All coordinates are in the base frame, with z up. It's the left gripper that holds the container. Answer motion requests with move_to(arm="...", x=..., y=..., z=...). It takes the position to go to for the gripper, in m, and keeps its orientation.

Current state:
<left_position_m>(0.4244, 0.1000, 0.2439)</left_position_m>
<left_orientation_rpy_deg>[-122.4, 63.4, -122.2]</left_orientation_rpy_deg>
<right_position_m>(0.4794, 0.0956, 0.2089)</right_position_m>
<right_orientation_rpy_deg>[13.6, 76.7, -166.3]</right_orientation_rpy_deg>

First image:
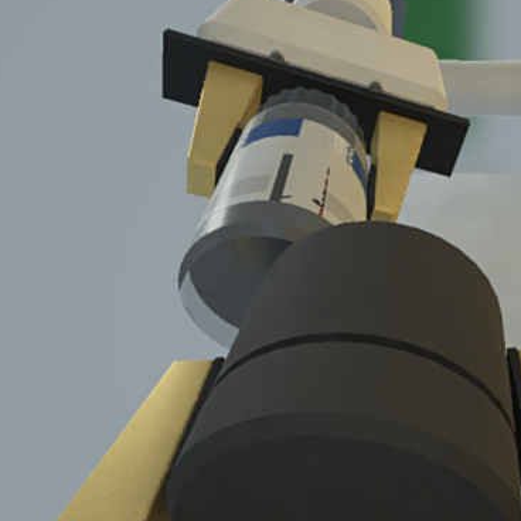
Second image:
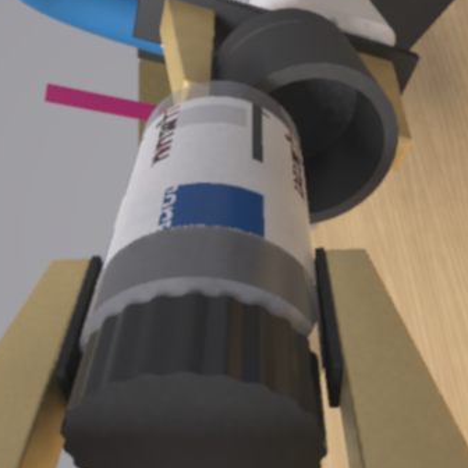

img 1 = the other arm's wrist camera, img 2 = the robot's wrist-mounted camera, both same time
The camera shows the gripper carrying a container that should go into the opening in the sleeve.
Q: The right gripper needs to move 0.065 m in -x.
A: move_to(arm="right", x=0.4144, y=0.0956, z=0.2089)
